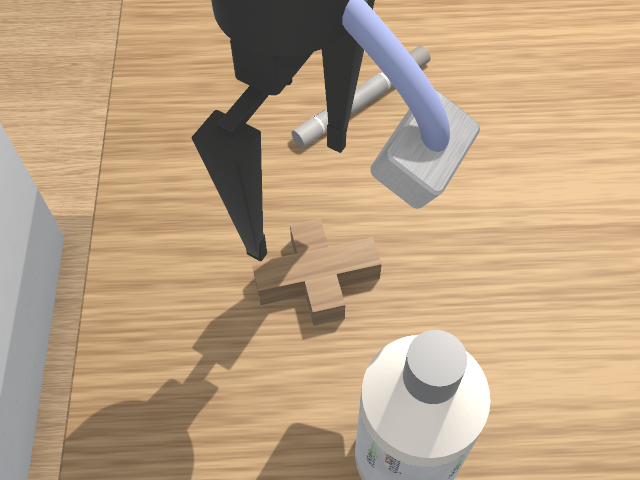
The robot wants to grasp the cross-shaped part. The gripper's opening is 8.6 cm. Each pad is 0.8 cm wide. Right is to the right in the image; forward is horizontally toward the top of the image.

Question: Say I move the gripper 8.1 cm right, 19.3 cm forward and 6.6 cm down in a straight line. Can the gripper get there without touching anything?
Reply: Yes.
